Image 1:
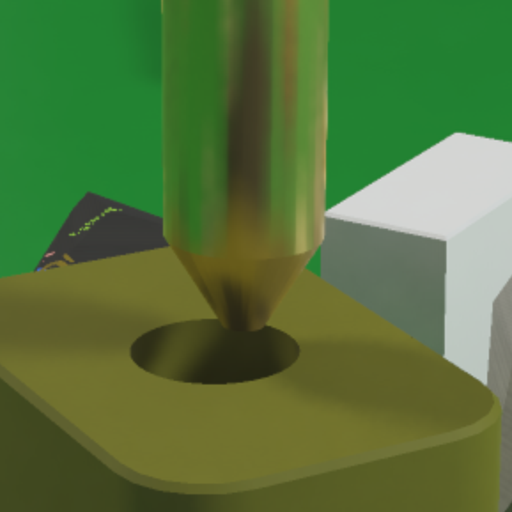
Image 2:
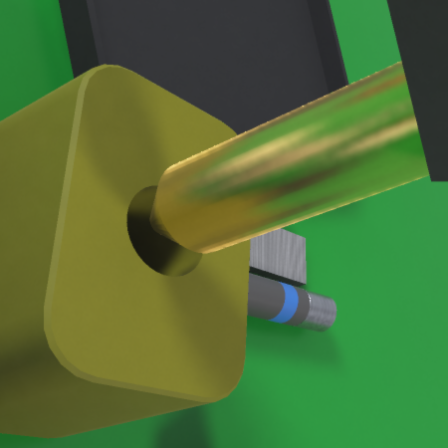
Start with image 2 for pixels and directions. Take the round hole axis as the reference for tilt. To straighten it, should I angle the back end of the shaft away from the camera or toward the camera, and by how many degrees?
Away from the camera, 2 degrees
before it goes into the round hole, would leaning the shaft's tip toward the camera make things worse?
no
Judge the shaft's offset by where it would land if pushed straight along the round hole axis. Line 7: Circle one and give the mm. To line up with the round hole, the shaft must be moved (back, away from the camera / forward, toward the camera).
Back, away from the camera, 3.5 mm
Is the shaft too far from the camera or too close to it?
Too close to the camera, by 3.5 mm.
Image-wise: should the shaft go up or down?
Down
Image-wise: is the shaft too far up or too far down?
Too far up
